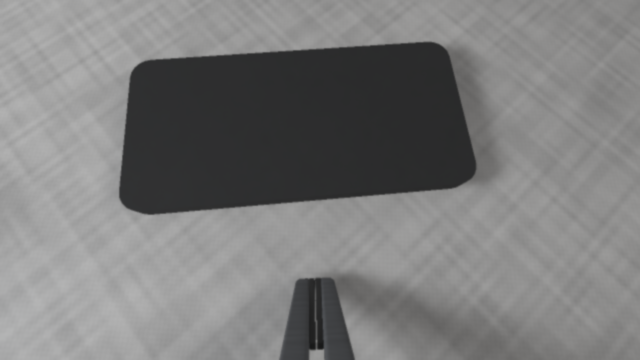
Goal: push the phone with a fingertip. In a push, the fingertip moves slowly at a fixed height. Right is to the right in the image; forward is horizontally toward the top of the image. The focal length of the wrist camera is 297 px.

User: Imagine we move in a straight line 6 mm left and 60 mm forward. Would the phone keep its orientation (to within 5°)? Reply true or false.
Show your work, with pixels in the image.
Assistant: The push goes from [315, 281] to [302, 149].
In the image, it goes mostly up.
The center of mass is at [297, 122].
The push's line passes through the center of mass.
Pushing up, through the center of mass, slides it with almost no turn.
Answer: true

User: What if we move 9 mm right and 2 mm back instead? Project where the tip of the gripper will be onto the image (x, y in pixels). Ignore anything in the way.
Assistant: [335, 287]
